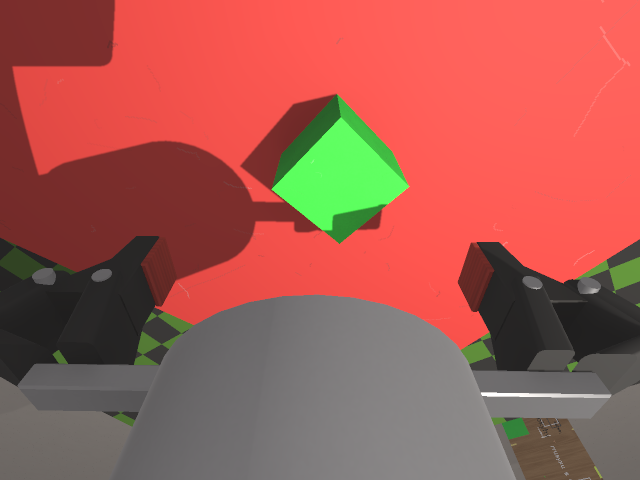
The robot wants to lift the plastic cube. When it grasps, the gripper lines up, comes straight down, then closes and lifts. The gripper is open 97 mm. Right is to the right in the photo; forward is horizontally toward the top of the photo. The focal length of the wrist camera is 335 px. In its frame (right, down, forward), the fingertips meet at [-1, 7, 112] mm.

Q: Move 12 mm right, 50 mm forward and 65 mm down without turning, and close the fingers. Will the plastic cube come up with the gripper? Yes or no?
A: No

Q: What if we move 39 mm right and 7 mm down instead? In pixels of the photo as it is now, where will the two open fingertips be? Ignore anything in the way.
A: [292, 245] and [569, 250]

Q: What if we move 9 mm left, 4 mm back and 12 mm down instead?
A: [161, 245] and [424, 250]

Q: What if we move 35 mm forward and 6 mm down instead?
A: [148, 147] and [486, 154]

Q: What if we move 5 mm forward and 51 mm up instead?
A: [70, 396] and [558, 404]

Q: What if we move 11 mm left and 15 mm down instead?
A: [158, 232] and [420, 237]

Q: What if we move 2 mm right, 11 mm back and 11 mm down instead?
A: [196, 261] and [452, 266]

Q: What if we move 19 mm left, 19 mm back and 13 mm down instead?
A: [148, 274] and [392, 278]

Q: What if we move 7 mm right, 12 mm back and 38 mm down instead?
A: [226, 226] and [443, 230]
